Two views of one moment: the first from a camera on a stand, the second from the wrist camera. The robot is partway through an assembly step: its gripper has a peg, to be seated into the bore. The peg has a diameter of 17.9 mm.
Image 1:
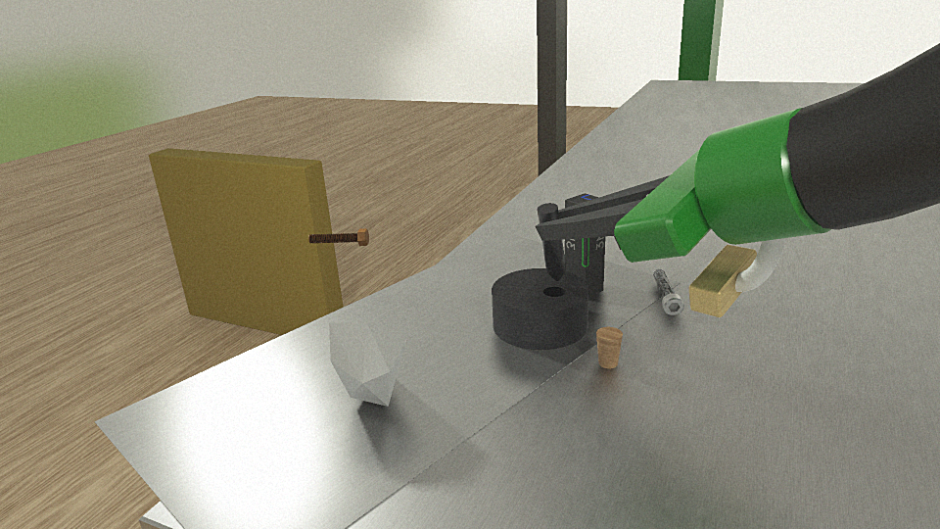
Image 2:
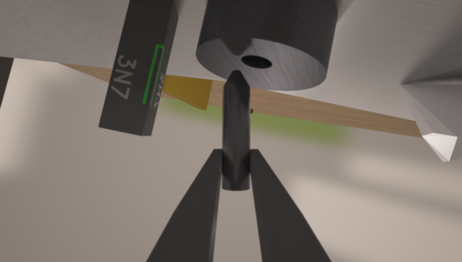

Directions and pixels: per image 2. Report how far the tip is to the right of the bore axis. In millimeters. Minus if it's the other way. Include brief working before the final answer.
Tip at (236, 71), bore at (256, 62)
Gap along the axis ≈ 6.6 mm
Pushed straight in, it lands at (238, 61)
Its miss has a component of 17.7 px to the left
Scale that way ≈ 1.57 px/mm
Offset = 17.7 / 1.57 = 11.3 mm
So: -11.3

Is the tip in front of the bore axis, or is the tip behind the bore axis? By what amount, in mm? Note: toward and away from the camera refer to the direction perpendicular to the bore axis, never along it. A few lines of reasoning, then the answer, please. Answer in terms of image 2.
Image 2: tip at (236, 71), bore at (256, 62)
Image 1: tip at (557, 279), bore at (554, 291)
Let g be the gap along the axis, d the offset away from image 2's camera, and s the offset to the right in image 2
s ≈ -11.3 mm
In image 2 it looks 7.8 mm out along the axis: 0.93 g + 0.37 d + 0.02 s = 7.8
In image 1 it looks 2.9 mm across the axis (right is positive): -0.8 d - 0.6 s = 2.9
Solving: g = 6.7 mm, d = 4.9 mm
So: 4.9 mm behind

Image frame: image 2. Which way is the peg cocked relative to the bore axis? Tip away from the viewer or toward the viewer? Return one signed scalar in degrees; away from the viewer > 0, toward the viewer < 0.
0
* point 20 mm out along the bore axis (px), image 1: (554, 271)
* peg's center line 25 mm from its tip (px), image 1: (554, 256)
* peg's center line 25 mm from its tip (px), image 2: (236, 109)
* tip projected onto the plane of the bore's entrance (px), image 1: (557, 285)
